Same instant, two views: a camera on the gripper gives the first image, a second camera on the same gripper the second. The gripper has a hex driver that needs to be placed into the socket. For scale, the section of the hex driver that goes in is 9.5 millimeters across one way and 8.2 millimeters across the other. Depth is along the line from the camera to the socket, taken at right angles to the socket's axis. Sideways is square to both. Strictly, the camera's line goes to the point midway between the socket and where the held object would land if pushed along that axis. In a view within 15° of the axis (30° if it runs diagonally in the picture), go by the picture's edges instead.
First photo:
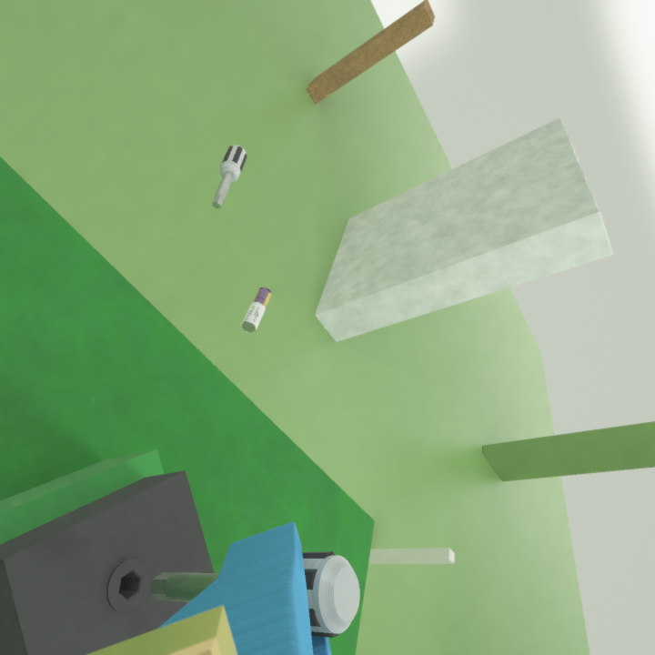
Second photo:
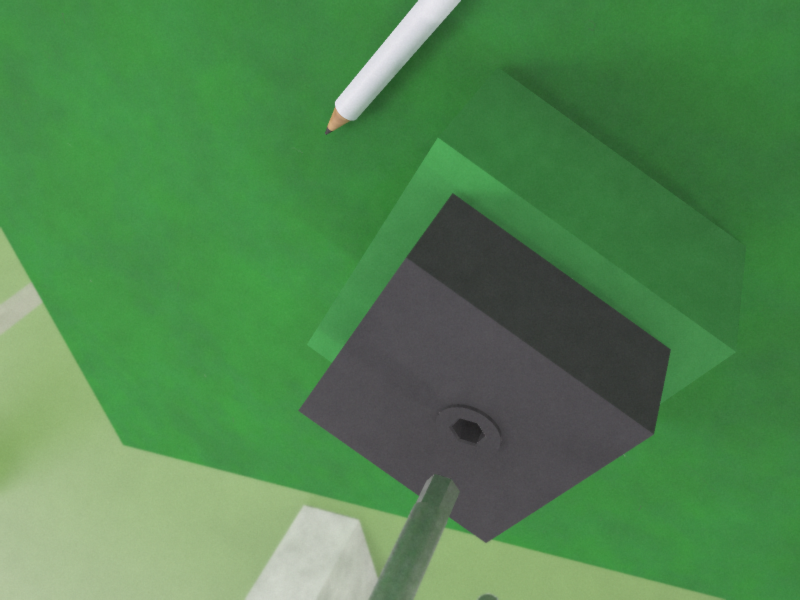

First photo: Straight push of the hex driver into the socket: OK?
Yes. It's lined up and straight, so guide it straight in.
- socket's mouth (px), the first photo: [130, 584]
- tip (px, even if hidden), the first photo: [159, 586]
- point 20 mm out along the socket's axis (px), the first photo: [160, 586]
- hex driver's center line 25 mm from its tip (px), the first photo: [201, 587]
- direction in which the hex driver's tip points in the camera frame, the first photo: [-0.80, 0.28, 0.53]
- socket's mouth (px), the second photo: [467, 432]
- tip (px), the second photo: [443, 484]
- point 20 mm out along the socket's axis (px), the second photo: [442, 486]
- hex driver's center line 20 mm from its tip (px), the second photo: [415, 546]
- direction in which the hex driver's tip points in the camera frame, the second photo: [0.40, -0.58, 0.71]
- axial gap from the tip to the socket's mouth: 0.019 m
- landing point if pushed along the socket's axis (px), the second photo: [467, 432]
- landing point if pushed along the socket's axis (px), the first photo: [130, 584]
